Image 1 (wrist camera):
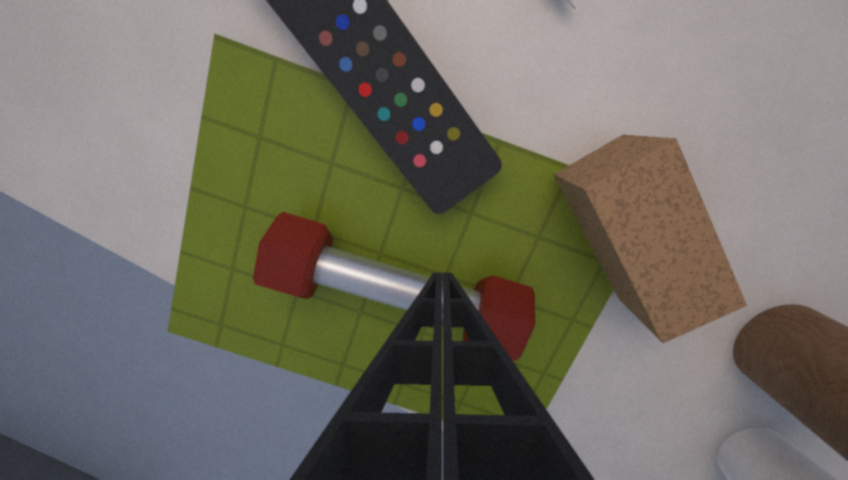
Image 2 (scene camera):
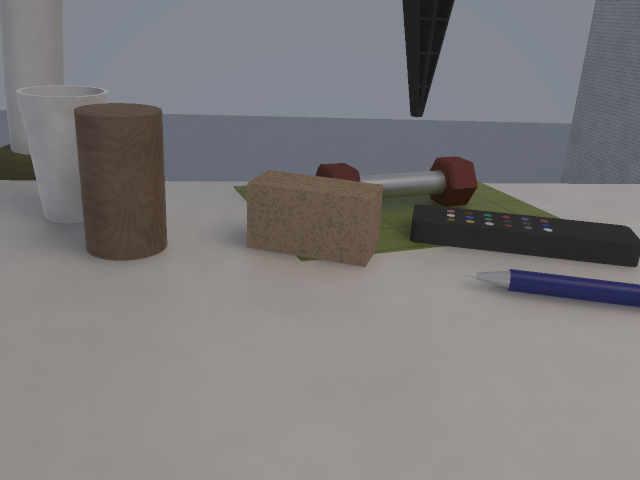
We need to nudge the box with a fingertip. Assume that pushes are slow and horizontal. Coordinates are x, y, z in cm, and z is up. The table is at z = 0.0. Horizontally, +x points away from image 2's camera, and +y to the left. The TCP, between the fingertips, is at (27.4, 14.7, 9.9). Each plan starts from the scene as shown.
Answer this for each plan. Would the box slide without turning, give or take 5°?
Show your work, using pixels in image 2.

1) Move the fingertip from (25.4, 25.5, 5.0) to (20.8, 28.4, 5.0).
Center of mass: (314, 216)
Path: (291, 170) to (252, 183)
Looking along the push, its line passes 4.8 cm right of the center of mass.
Pushing on the right turns it counterclockwise.
Answer: No

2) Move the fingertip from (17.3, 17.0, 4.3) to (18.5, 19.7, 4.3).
Center of mass: (314, 216)
Path: (398, 211) to (361, 204)
Looking along the push, its line passes 0.1 cm right of the center of mass.
That leaves almost no lever to turn it.
Answer: Yes

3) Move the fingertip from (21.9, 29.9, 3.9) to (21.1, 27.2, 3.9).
Center of mass: (314, 216)
Path: (234, 190) to (266, 195)
The line of the push goes through the center of mass.
That leaves almost no lever to turn it.
Answer: Yes
